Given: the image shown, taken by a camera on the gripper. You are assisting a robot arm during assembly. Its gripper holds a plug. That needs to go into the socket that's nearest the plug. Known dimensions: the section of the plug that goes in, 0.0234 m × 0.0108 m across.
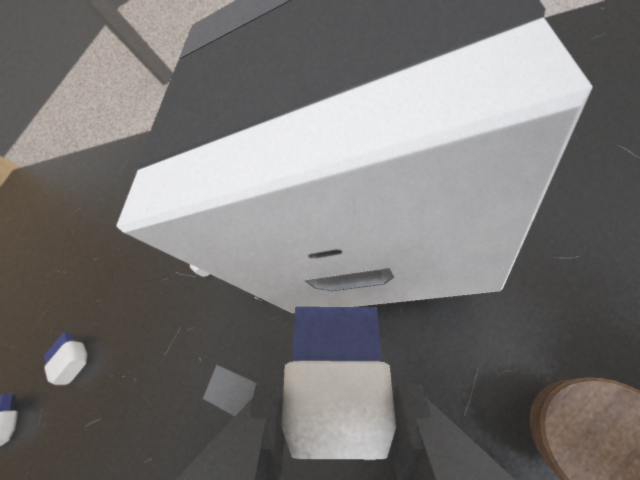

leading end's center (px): [335, 311]
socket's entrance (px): [351, 281]
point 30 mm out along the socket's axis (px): [357, 393]
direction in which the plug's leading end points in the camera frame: [0.00, -0.86, 0.50]
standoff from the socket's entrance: 8.1 mm
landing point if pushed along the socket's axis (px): [334, 286]

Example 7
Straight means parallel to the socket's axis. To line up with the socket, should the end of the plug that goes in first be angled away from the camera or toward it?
toward

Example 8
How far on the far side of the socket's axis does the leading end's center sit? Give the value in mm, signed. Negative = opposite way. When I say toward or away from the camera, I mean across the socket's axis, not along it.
4.1

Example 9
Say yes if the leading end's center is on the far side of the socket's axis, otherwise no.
yes

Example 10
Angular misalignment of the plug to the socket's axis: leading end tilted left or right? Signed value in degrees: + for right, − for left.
0.0

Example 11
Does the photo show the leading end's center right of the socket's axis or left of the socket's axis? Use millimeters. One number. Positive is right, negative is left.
-5.2

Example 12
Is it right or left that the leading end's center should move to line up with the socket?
right

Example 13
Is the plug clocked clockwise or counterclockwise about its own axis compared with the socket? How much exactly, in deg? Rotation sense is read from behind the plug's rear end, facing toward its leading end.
22.8 degrees clockwise
